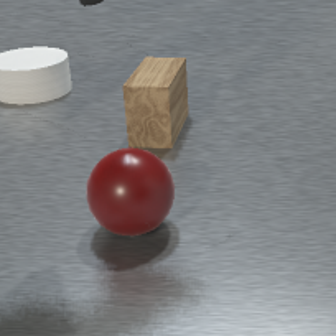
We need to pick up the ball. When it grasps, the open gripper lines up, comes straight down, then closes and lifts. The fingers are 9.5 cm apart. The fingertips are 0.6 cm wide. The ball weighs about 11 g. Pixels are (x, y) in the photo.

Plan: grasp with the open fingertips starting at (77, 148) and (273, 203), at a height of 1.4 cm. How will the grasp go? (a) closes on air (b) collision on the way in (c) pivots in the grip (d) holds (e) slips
a
